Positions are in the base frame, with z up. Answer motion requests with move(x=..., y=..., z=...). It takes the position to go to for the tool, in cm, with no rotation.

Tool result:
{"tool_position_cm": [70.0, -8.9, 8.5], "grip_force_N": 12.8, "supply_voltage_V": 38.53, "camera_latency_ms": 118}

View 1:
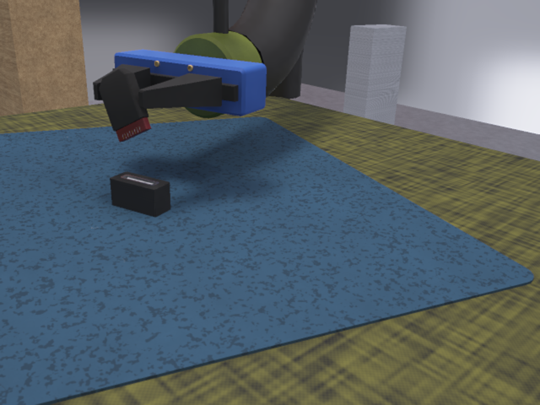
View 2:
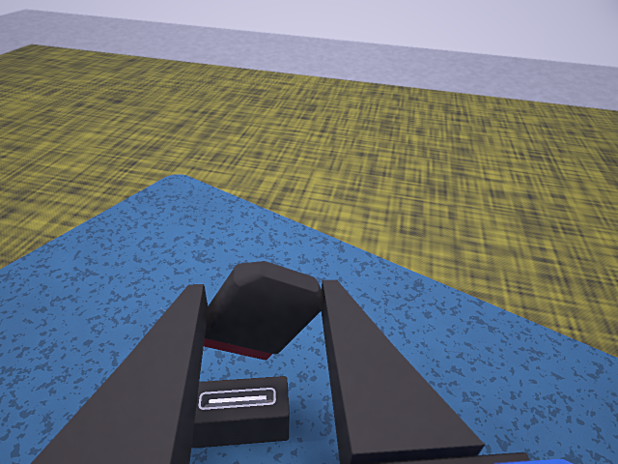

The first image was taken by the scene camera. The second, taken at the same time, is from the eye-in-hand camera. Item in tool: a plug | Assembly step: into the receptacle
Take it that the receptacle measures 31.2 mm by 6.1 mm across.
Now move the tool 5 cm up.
move(x=70.0, y=-8.9, z=13.5)
